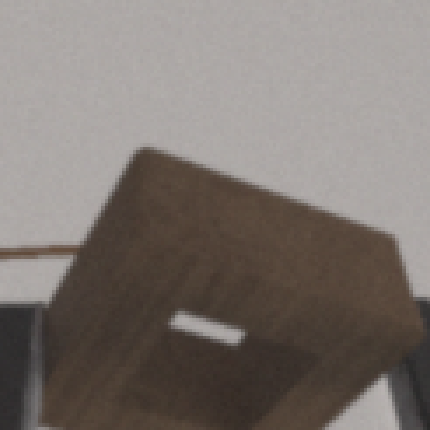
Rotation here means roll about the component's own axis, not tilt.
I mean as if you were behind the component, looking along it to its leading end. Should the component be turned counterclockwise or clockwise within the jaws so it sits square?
Counterclockwise
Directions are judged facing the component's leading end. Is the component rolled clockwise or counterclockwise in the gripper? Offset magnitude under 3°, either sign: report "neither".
Counterclockwise
